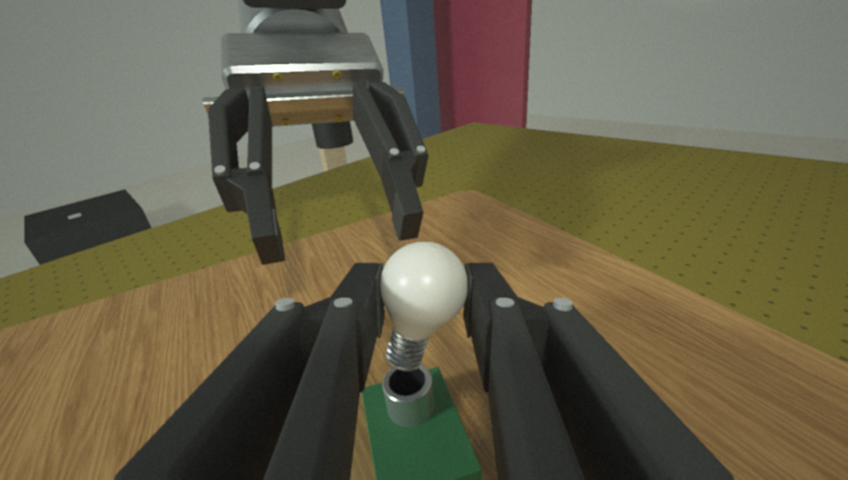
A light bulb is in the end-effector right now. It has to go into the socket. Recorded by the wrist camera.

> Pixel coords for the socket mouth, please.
(406, 380)
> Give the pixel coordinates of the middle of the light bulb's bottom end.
(403, 359)
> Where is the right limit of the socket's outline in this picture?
(425, 376)
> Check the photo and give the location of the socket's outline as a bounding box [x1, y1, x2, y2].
[388, 365, 425, 396]
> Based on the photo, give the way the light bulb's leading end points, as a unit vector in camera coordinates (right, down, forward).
[-0.24, 0.91, 0.33]
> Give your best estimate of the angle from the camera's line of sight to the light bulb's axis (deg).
53°
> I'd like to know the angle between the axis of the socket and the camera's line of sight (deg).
41°
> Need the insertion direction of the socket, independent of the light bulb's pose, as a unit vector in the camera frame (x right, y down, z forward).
[0.09, 0.87, 0.48]
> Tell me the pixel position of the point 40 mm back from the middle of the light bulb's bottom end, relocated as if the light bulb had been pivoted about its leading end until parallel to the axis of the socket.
(389, 270)
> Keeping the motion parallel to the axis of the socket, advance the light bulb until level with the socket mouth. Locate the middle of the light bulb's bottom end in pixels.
(406, 381)
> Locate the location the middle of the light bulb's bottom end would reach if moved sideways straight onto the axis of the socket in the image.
(403, 358)
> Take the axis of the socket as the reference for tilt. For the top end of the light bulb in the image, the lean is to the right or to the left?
right
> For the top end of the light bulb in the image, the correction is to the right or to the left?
left
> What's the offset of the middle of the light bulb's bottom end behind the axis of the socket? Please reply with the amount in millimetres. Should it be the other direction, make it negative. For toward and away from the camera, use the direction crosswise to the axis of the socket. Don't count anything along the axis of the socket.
-0.3
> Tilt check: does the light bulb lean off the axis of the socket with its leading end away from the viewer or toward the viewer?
Toward
